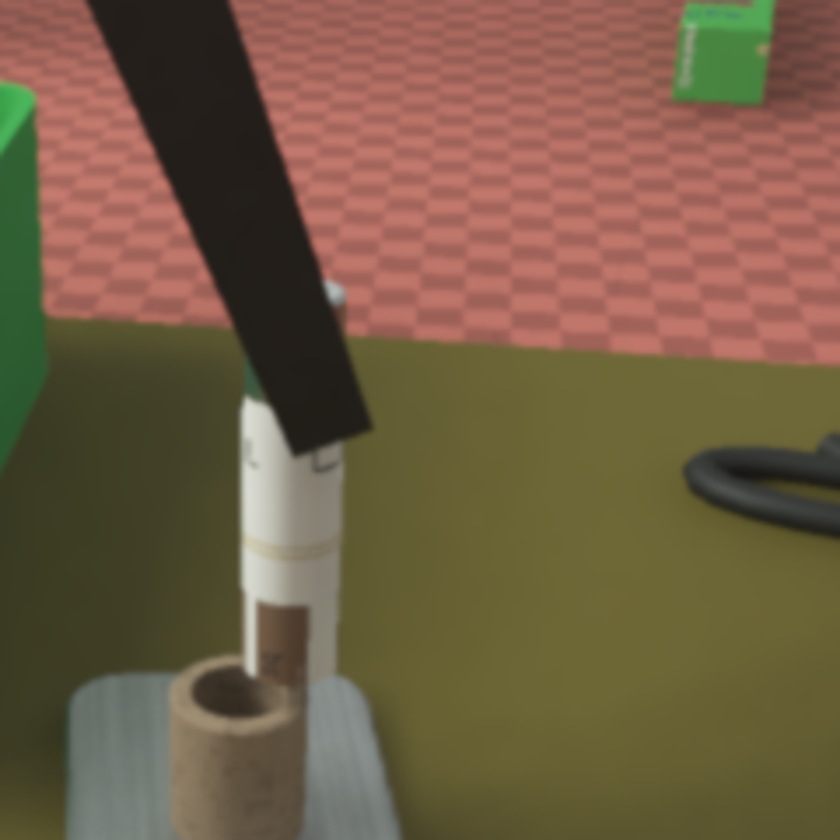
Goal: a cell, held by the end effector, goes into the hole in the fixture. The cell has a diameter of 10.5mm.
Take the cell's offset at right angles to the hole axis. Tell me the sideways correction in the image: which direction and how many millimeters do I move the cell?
Left, 5.6 mm

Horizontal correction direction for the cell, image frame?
left

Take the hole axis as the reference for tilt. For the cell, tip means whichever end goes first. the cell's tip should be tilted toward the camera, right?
no

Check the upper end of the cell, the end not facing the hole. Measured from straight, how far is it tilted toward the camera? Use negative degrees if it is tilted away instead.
-4.2°

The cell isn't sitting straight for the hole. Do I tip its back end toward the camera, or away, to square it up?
Toward
